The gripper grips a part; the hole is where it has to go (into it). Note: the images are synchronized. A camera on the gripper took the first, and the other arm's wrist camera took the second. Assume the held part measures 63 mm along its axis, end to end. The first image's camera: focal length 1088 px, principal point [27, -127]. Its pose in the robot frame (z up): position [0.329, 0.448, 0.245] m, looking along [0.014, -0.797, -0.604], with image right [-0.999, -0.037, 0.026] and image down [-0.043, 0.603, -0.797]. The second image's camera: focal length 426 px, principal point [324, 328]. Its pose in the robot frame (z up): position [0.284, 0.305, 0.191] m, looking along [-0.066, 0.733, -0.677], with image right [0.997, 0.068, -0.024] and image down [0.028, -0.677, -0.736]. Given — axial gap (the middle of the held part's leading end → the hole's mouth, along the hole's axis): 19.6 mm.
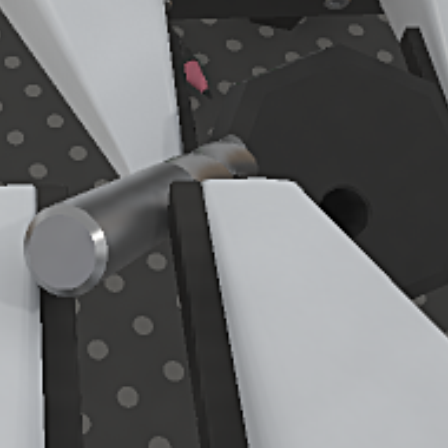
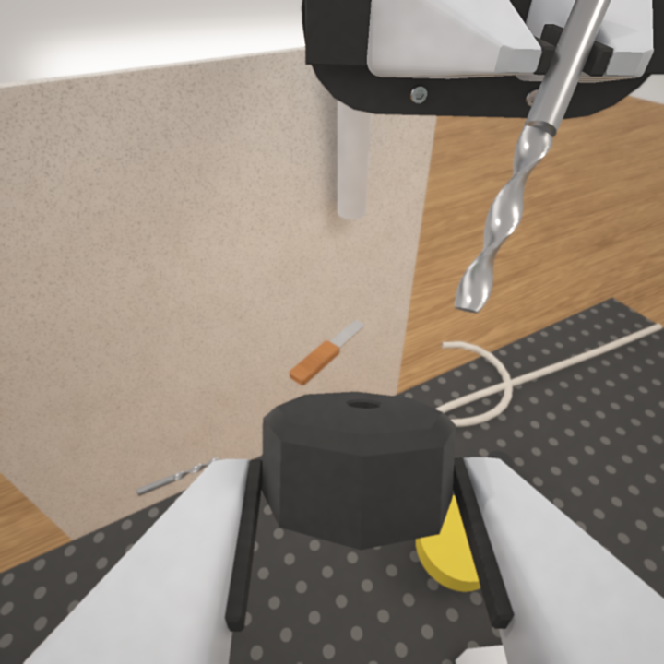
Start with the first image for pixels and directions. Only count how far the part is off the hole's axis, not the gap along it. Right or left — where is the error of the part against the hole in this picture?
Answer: Left
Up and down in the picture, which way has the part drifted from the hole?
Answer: Up
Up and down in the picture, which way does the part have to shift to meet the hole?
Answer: Down
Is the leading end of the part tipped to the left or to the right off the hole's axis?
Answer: right
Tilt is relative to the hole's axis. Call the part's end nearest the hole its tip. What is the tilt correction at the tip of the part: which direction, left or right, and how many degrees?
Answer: Left, 21°
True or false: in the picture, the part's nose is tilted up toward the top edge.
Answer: True
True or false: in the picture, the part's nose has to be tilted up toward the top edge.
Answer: False
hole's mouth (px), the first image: [344, 213]
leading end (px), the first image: [239, 157]
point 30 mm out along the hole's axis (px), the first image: [422, 231]
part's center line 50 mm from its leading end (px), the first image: [120, 221]
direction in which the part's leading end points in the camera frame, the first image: [0.36, 0.14, 0.92]
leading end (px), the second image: [465, 310]
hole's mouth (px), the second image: [363, 403]
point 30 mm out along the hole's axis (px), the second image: [368, 254]
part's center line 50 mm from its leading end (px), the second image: [569, 57]
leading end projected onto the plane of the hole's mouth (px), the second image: [461, 416]
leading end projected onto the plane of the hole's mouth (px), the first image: [212, 156]
